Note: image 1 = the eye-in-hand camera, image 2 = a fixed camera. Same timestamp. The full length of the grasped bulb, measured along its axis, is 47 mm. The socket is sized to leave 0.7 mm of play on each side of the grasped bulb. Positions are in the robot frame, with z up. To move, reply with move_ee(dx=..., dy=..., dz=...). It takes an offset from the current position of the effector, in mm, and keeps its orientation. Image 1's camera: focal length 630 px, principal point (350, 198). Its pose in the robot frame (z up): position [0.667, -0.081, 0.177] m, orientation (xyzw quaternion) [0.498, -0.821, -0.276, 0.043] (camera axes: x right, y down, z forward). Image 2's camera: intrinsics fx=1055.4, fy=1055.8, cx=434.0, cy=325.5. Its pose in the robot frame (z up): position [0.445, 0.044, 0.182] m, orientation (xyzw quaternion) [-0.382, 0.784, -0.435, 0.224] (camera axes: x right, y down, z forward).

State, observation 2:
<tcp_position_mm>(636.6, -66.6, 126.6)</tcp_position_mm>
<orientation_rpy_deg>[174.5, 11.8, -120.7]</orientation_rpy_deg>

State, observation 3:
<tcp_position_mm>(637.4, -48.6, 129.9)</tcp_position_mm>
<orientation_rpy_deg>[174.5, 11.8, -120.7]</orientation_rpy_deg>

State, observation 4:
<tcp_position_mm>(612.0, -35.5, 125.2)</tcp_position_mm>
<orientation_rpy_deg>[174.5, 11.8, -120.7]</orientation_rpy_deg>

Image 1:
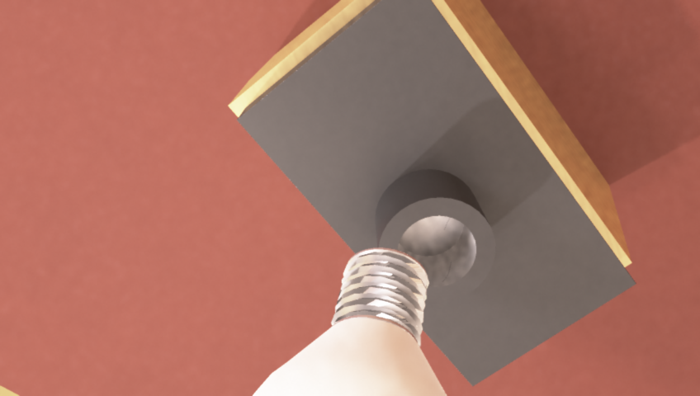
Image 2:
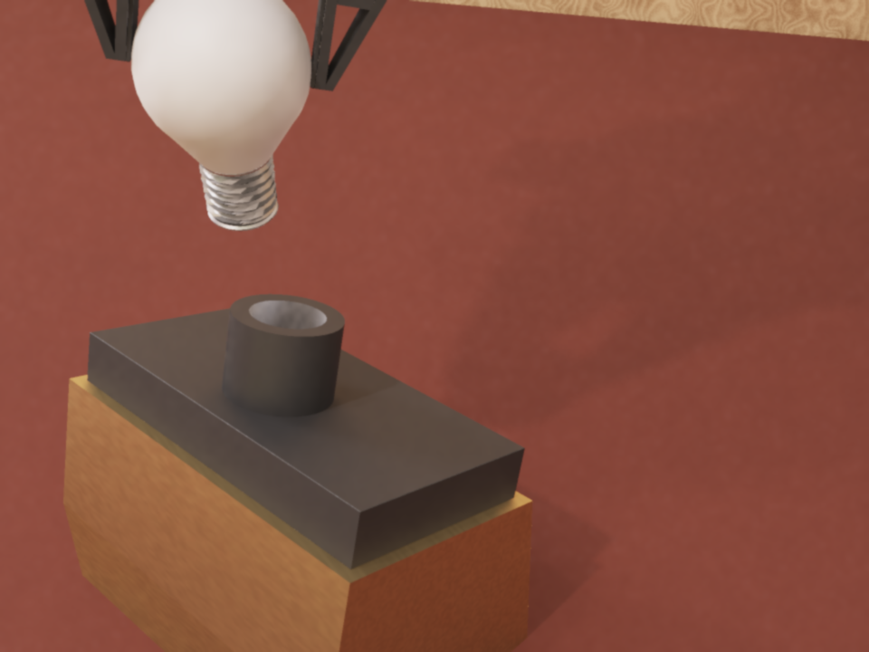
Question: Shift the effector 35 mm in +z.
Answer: move_ee(dx=0.0, dy=0.0, dz=35.0)
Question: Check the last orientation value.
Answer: [174.5, 11.8, -120.7]
